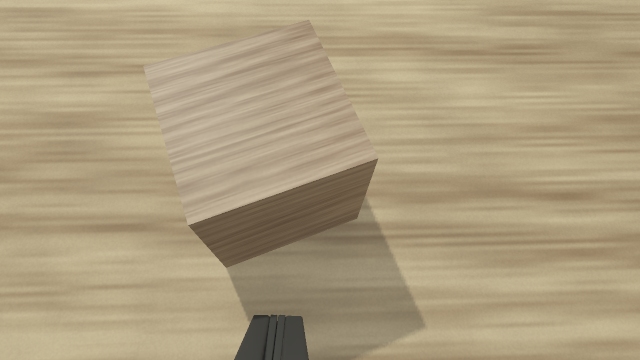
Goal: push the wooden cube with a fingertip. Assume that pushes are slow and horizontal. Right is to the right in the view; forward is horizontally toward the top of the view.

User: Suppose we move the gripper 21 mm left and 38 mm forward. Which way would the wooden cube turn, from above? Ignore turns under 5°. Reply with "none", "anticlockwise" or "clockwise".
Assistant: clockwise

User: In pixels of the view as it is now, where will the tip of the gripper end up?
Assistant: (217, 210)

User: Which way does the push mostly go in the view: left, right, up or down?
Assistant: up

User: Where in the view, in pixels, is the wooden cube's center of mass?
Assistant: (264, 152)
